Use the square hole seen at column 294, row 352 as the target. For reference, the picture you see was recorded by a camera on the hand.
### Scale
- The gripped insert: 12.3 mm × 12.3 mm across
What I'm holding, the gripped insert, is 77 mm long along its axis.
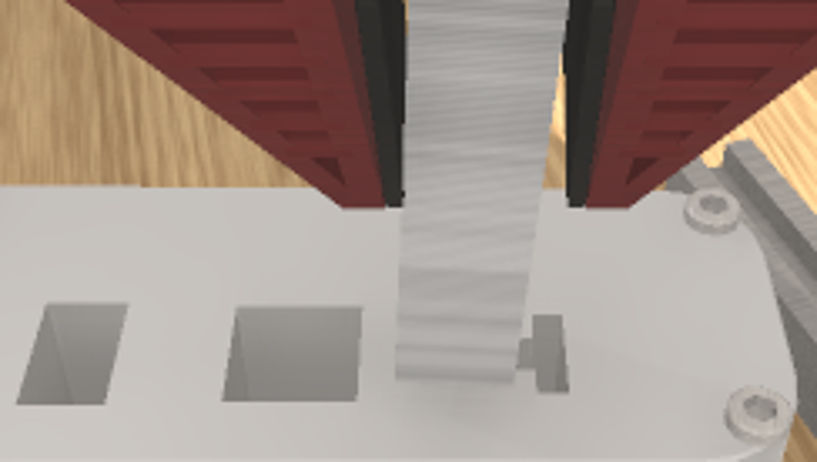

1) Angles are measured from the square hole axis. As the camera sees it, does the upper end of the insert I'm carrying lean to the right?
Yes
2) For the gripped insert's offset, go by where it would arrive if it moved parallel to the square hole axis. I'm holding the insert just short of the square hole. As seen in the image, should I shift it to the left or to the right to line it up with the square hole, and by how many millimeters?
To the left, 17 mm
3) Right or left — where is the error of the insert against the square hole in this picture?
Right
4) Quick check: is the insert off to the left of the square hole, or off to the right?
It's off to the right.
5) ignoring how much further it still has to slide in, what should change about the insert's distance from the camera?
make it farther
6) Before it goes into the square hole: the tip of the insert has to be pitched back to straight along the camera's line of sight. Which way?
Toward the lens
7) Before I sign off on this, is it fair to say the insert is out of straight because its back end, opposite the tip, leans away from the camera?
No
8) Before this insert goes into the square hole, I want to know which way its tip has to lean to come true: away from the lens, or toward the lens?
Toward the lens
